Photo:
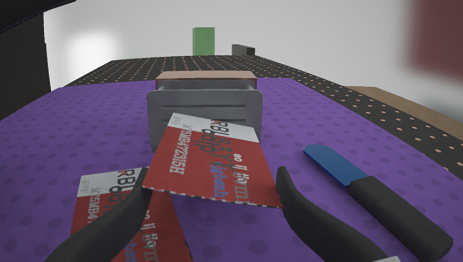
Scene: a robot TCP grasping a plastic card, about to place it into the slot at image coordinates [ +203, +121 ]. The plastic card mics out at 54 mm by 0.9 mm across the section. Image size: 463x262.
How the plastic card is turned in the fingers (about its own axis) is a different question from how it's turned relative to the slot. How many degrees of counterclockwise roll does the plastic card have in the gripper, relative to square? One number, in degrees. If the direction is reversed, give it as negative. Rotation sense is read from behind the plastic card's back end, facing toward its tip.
-12
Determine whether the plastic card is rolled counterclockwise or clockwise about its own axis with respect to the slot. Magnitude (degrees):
Clockwise, 12°
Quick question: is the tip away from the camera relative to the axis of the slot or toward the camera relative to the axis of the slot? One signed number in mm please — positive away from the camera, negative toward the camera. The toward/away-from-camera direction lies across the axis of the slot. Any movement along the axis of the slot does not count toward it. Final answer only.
-0.8
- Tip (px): (213, 120)
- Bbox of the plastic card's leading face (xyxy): [175, 112, 251, 128]
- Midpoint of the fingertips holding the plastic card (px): (213, 179)
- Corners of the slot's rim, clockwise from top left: (163, 120), (243, 119), (243, 122), (163, 122)
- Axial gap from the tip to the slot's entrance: 0.6 mm
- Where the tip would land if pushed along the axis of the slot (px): (213, 120)
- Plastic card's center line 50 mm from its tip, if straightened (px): (213, 155)
